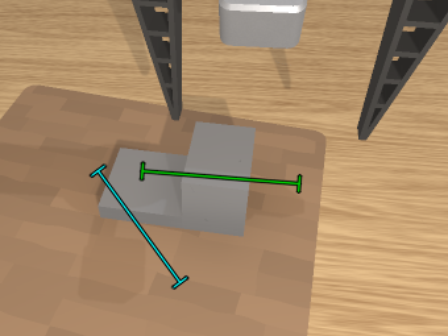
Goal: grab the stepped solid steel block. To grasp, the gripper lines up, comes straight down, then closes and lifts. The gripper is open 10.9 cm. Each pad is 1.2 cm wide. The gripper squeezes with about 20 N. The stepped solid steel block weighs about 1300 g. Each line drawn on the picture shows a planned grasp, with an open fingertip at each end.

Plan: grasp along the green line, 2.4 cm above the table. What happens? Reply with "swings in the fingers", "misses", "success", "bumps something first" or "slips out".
success
